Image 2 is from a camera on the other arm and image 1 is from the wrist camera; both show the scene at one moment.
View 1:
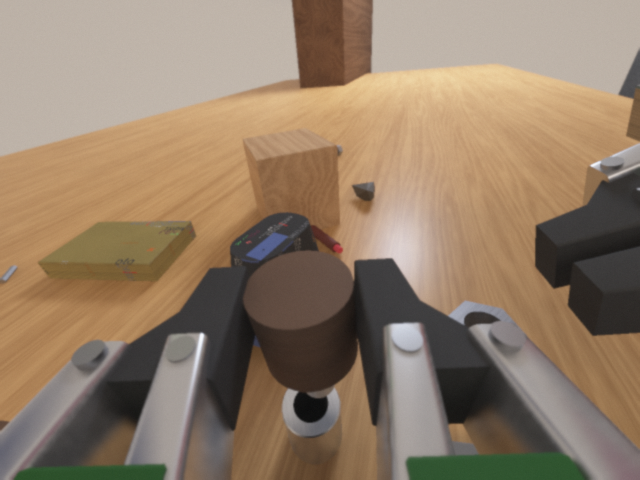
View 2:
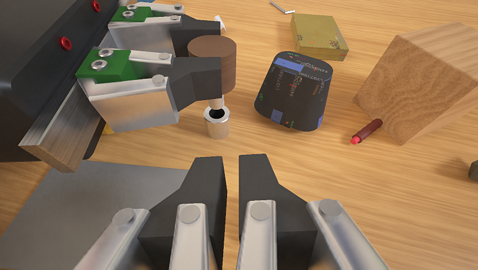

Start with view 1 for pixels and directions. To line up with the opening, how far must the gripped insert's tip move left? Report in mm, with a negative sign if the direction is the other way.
4

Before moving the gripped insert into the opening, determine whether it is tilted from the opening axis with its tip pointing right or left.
Right

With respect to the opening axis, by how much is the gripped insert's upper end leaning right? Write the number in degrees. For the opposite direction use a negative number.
-3

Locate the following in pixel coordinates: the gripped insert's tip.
(319, 381)

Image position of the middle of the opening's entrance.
(310, 403)

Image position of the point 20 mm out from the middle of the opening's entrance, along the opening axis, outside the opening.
(304, 367)

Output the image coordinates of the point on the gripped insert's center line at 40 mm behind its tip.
(297, 284)

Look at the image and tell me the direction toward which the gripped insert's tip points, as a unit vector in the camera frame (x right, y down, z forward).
[0.13, 0.83, 0.54]

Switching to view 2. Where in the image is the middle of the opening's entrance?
(216, 113)

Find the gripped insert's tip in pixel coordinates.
(216, 104)

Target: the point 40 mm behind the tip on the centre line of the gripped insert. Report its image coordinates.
(212, 46)

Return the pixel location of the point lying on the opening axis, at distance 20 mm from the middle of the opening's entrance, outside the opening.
(215, 91)

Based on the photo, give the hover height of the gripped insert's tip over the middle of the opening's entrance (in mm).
12 mm

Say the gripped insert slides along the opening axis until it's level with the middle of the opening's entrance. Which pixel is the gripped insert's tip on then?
(217, 116)

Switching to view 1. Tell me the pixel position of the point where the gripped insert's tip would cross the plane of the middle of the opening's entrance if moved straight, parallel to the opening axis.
(321, 401)
